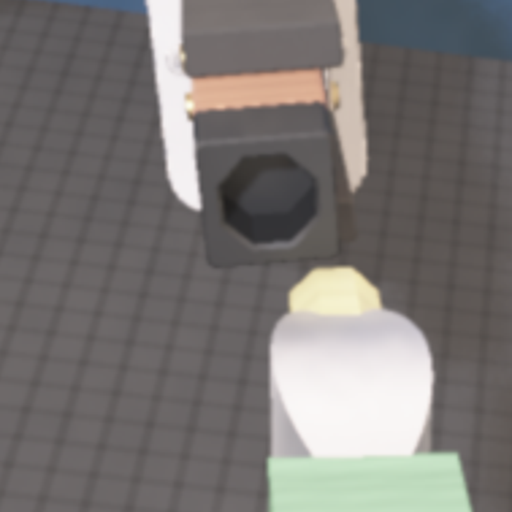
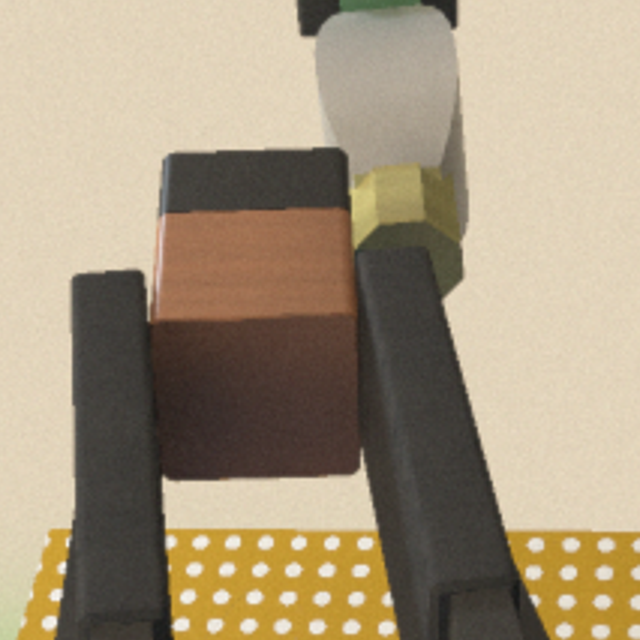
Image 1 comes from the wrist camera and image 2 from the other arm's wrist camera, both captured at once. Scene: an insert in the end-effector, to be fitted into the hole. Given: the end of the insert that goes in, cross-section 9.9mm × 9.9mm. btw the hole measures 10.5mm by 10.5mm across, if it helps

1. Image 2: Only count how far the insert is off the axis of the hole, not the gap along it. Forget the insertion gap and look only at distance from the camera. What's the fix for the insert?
Move it toward the camera.
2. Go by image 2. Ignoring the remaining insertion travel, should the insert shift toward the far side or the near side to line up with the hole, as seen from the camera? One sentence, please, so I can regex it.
It should shift toward the near side.
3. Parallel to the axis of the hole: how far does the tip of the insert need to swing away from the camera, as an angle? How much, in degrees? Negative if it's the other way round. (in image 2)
0
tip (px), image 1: (333, 306)
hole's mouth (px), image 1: (269, 202)
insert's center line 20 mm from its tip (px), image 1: (347, 392)
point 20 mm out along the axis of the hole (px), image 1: (277, 282)
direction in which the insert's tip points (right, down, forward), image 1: [-0.14, -0.56, 0.81]
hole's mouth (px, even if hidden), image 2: (258, 225)
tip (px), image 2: (406, 267)
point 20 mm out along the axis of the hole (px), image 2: (259, 106)
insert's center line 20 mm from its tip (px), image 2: (394, 148)
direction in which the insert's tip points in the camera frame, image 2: [0.01, 0.54, -0.84]
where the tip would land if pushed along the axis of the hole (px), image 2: (407, 281)
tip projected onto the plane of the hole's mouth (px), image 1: (332, 297)
